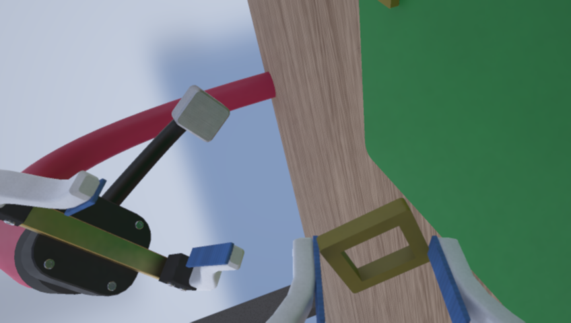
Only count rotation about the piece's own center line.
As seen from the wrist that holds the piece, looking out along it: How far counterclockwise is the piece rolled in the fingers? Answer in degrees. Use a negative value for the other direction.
28.0
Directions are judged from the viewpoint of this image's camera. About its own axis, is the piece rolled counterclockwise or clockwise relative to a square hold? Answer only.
Counterclockwise
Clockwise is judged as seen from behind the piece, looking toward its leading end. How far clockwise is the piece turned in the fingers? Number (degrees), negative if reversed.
-28.0
